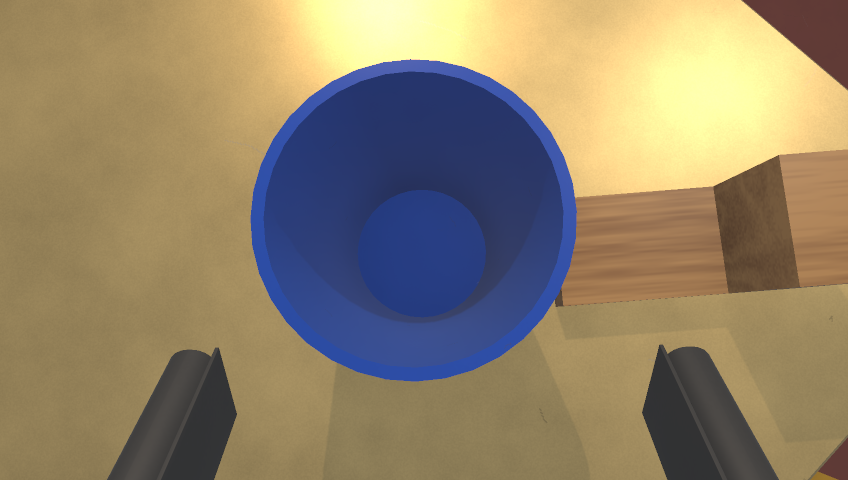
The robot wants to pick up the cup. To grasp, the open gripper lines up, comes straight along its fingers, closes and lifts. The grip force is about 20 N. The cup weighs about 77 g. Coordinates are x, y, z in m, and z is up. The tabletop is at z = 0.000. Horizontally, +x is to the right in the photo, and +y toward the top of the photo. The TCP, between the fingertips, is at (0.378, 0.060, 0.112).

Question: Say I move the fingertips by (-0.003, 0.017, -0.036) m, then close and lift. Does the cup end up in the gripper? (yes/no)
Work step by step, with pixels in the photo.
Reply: Open fingertips: (261, 307) and (590, 305)
Their height above the table: 0.077 m
Way in: clear.
The fingers overlap it by 0.026 m from their tips.
Width at the pads: 0.074 m
Once gripped, the pads press on it about 20° from head-on.
Weight: about 77 g
Center of mass: (418, 239)
The pads can hold that.
Answer: yes

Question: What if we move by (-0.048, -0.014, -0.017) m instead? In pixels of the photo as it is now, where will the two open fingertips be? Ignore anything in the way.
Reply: (62, 432) and (436, 430)

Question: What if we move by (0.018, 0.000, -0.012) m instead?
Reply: (316, 377) and (706, 375)
